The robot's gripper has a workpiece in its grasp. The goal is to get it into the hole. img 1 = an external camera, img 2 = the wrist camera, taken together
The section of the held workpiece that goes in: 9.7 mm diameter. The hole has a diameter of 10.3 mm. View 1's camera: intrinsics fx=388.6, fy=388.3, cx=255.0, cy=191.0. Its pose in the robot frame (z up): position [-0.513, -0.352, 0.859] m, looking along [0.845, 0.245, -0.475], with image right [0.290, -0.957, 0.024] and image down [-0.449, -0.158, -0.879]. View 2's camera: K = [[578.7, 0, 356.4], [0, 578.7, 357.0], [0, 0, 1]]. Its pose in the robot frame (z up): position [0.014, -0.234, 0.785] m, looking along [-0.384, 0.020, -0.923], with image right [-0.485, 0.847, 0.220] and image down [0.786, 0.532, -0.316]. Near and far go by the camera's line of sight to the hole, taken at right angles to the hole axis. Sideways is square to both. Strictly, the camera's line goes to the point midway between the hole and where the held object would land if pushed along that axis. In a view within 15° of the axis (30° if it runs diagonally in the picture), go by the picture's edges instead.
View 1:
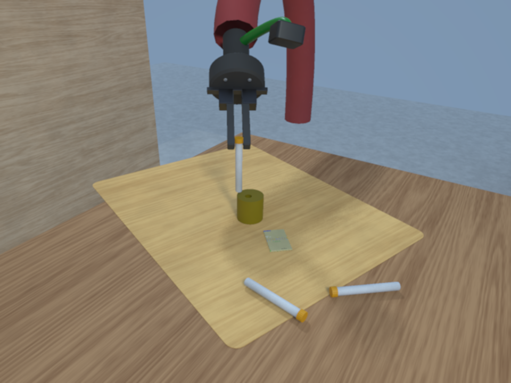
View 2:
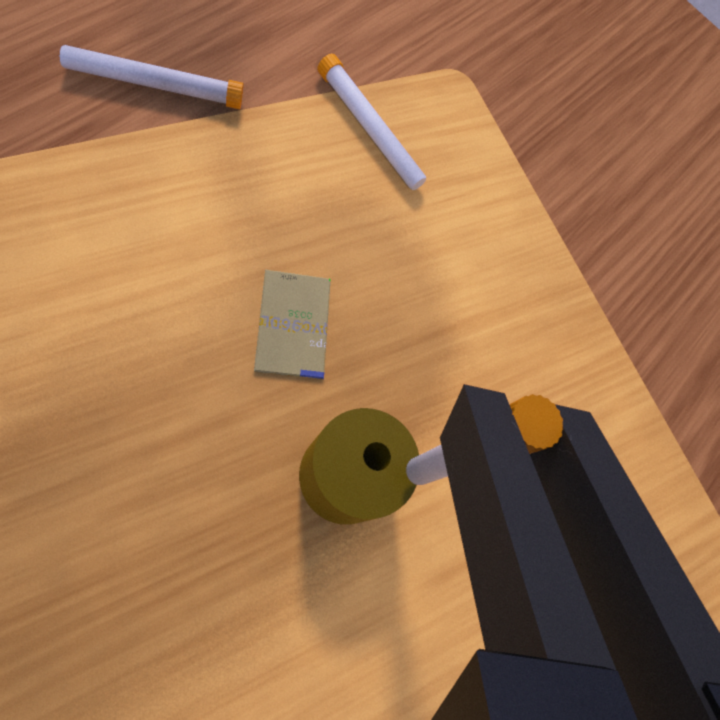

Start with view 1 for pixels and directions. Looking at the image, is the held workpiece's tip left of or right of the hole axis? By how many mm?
14.1 mm left

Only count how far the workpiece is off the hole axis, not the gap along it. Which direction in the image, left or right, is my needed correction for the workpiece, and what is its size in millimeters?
Right, 14.1 mm

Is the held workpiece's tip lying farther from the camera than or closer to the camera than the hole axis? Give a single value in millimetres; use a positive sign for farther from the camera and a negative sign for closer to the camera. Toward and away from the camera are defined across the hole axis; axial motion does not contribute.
3.0

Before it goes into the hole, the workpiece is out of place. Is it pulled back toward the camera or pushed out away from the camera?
Pushed out
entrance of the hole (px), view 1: (248, 196)
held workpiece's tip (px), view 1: (238, 191)
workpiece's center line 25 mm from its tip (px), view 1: (238, 175)
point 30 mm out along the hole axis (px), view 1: (248, 177)
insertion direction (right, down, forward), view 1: [-0.02, 0.88, 0.48]
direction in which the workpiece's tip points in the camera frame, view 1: [-0.02, 0.88, 0.48]
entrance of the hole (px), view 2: (377, 456)
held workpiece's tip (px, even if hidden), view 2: (418, 471)
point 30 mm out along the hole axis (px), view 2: (401, 441)
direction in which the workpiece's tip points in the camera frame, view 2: [-0.22, 0.32, 0.92]
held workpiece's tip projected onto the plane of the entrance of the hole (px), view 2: (412, 473)
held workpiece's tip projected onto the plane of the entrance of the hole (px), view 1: (238, 195)
